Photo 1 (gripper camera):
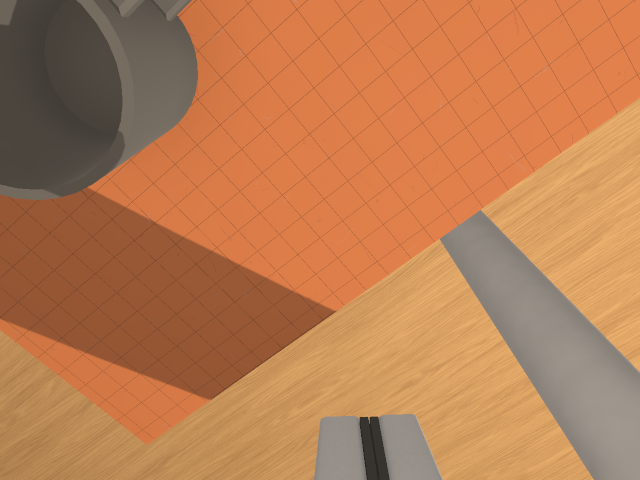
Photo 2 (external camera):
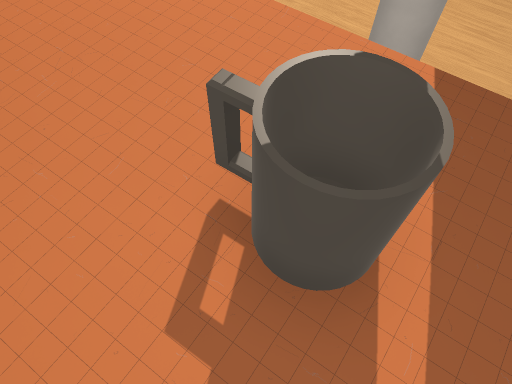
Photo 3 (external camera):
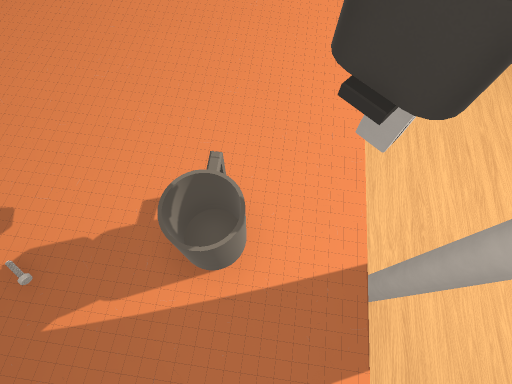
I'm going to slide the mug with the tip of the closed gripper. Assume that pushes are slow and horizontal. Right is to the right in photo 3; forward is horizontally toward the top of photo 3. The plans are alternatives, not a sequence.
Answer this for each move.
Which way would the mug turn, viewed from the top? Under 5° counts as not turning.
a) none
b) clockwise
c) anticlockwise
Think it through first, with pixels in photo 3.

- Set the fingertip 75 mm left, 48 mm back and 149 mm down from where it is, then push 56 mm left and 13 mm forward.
Center of mass: [210, 220]
Path: [253, 259] to [198, 246]
Looking along the push, its line passes 24 mm left of the center of mass.
Pushing on the left turns it clockwise.
Answer: b

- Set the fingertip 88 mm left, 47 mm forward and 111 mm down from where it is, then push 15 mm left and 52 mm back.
Center of mass: [210, 220]
Path: [241, 158] to [223, 205]
Looking along the push, its line passes 11 mm left of the center of mass.
Pushing on the left turns it clockwise.
Answer: b
